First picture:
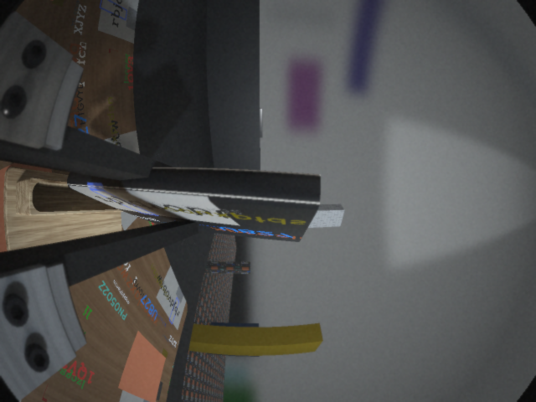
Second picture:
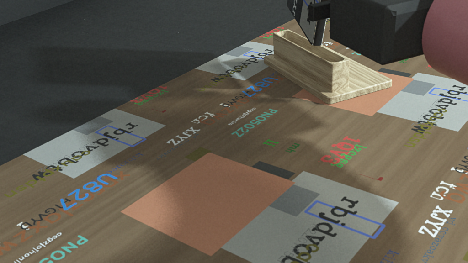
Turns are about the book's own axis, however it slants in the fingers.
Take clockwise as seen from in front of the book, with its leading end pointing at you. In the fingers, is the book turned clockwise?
no
